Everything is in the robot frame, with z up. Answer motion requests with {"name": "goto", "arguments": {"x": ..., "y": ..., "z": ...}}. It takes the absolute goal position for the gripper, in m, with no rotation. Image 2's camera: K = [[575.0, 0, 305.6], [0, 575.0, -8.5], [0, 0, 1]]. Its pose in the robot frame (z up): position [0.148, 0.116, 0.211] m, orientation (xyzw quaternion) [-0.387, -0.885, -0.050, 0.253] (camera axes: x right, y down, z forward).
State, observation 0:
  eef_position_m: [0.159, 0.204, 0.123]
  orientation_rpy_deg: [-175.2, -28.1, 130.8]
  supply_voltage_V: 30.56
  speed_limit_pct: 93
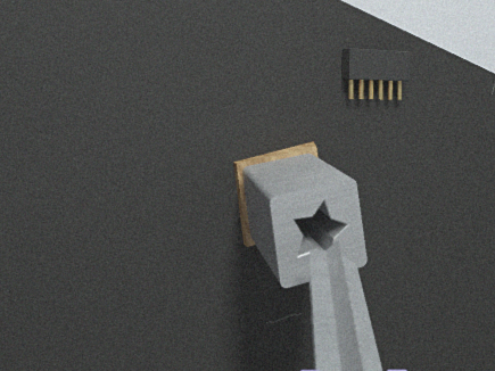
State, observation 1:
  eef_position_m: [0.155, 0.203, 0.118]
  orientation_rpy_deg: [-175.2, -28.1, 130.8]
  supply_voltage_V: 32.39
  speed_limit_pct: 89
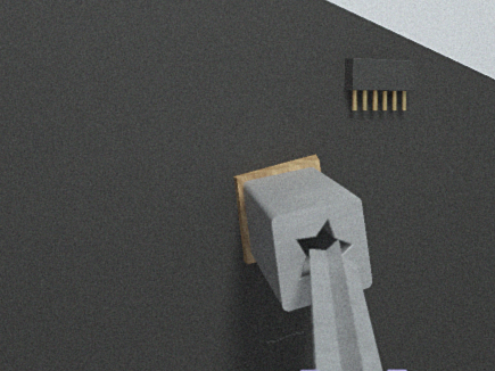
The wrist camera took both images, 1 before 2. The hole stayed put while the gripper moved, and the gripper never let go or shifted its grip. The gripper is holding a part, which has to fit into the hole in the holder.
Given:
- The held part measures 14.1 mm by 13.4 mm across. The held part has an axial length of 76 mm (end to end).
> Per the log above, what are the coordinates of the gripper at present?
[0.155, 0.203, 0.118]
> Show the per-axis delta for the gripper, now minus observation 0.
[-0.004, -0.001, -0.005]
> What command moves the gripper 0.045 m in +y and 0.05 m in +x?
{"name": "goto", "arguments": {"x": 0.205, "y": 0.248, "z": 0.118}}
